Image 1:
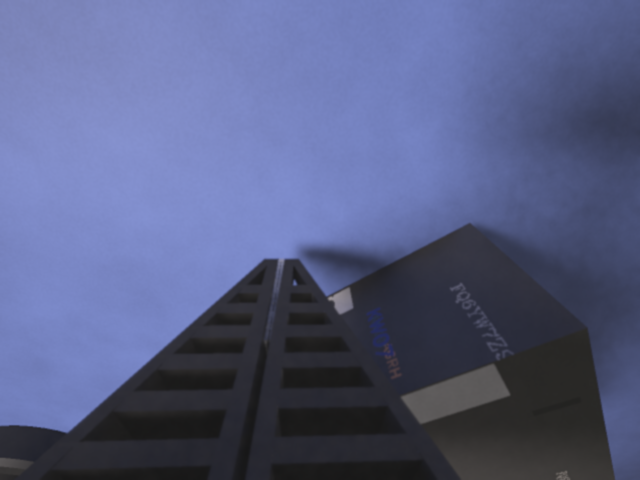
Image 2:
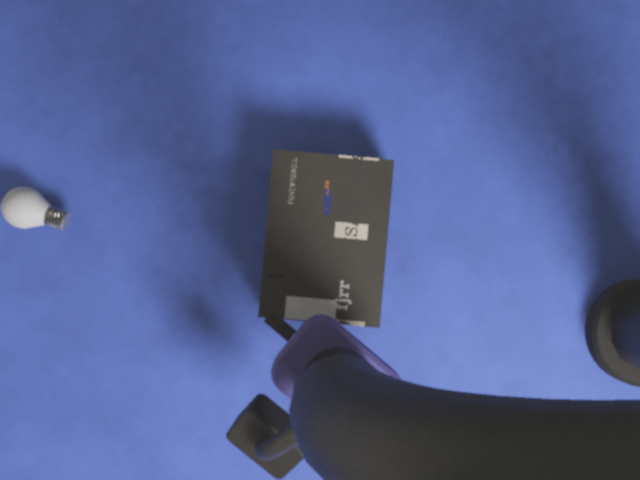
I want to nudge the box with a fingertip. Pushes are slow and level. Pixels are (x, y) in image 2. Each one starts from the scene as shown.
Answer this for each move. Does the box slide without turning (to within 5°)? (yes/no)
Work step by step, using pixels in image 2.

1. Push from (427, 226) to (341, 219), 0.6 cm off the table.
Center of mass: (326, 239)
Looking along the push, its line passes 1.8 cm right of the center of mass.
Pushing on the right turns it counterclockwise.
Answer: no

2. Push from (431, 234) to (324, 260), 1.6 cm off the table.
Center of mass: (326, 239)
Looking along the push, its line passes 1.7 cm left of the center of mass.
Pushing on the left turns it clockwise.
Answer: no

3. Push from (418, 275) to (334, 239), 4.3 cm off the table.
Center of mass: (326, 239)
Looking along the push, its line passes 0.2 cm right of the center of mass.
That leaves almost no lever to turn it.
Answer: yes
